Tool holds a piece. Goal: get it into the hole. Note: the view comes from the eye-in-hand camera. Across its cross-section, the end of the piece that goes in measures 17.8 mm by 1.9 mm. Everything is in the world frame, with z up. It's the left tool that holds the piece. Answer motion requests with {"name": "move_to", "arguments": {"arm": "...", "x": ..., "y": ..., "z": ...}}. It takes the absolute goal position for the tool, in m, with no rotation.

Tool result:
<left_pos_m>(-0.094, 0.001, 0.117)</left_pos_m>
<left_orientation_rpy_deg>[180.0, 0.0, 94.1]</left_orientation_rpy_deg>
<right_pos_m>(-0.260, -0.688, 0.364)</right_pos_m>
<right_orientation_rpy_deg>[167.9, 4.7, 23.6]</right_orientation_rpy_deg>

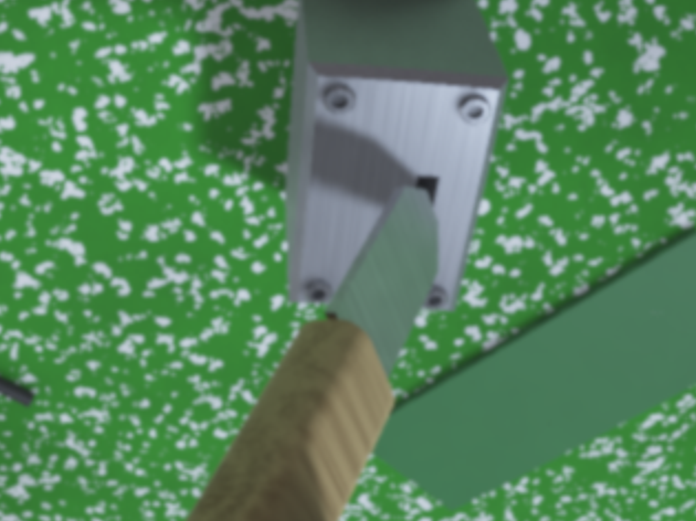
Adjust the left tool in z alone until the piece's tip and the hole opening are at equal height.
{"name": "move_to", "arguments": {"arm": "left", "x": -0.094, "y": 0.001, "z": 0.114}}
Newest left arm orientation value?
[180.0, 0.0, 94.1]
